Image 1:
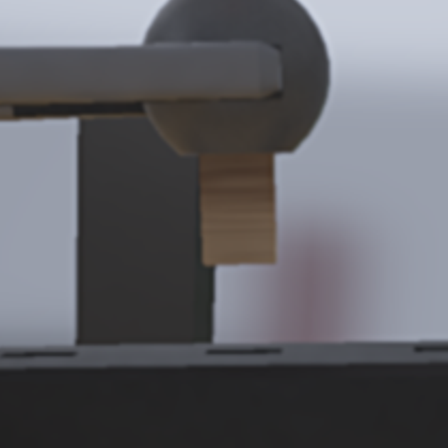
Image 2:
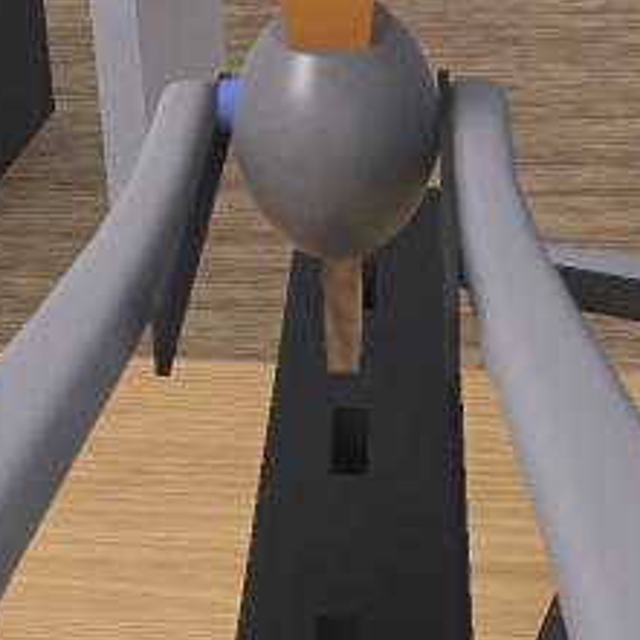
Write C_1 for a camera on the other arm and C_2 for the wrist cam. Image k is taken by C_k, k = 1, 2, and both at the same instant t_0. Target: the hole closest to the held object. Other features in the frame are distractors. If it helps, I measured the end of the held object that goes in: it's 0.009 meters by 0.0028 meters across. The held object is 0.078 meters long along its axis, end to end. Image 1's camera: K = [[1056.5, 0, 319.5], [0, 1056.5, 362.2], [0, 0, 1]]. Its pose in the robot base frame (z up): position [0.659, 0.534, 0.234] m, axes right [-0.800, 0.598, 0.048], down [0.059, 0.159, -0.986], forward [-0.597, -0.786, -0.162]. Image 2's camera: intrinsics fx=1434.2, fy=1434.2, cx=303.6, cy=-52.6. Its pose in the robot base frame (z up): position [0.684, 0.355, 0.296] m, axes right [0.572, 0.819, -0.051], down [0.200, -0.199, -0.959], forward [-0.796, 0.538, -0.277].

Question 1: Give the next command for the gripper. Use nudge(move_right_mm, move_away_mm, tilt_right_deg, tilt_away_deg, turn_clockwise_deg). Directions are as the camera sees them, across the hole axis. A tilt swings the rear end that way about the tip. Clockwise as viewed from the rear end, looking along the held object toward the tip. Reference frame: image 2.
nudge(0.0, 0.0, 0, 0, 0)
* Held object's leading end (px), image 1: (240, 264)
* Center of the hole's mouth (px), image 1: (243, 351)
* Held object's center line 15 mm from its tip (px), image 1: (236, 140)
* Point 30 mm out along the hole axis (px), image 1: (235, 107)
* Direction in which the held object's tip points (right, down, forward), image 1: [0.02, 0.99, 0.17]
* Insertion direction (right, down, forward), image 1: [0.02, 0.99, 0.17]
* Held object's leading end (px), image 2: (345, 343)
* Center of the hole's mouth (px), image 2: (349, 440)
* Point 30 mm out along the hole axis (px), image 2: (338, 162)
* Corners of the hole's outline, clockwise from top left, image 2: (334, 407), (369, 407), (366, 475), (328, 475)
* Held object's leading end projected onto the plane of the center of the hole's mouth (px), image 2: (349, 440)
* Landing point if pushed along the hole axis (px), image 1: (243, 351)
